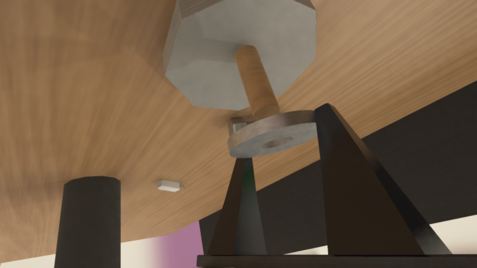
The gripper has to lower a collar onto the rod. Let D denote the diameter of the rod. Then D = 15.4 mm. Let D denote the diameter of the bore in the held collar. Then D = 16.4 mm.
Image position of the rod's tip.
(266, 113)

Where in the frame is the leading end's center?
(273, 131)

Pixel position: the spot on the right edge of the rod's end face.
(279, 108)

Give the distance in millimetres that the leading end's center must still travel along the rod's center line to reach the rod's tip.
14.4 mm

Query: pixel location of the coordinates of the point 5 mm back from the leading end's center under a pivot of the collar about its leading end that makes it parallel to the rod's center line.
(276, 140)

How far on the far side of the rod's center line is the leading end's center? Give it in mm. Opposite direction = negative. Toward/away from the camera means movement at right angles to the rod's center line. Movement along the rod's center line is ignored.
-5.4

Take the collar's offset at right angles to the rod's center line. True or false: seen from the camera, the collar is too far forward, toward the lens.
True

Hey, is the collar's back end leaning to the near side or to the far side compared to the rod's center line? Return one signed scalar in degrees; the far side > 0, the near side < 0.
9
